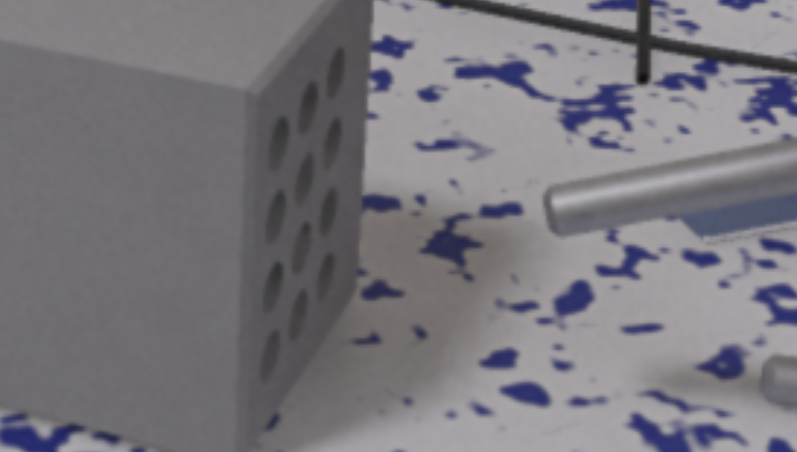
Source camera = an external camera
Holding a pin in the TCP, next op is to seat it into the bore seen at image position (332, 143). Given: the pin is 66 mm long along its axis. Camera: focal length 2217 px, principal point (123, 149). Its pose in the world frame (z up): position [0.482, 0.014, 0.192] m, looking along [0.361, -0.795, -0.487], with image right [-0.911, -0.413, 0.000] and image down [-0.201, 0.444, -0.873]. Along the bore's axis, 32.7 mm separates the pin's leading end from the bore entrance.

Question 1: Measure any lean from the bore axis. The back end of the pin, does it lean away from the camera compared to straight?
Yes

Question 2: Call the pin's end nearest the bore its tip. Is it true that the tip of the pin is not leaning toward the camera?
No

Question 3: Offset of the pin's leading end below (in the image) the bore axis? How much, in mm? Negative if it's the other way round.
+3.3

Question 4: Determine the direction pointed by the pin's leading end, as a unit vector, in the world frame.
[0.91, 0.31, -0.28]

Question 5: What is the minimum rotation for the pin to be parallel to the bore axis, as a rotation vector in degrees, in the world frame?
[0, -17, -18]

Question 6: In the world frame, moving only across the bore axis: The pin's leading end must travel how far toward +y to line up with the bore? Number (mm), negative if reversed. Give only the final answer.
-4.7
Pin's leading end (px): (545, 213)
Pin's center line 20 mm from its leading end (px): (693, 184)
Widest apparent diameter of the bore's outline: 54 px
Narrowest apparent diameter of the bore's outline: 15 px
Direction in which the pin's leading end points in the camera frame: [-0.96, 0.20, 0.22]
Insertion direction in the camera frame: [-0.91, -0.20, 0.36]
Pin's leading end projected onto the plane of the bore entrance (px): (320, 165)
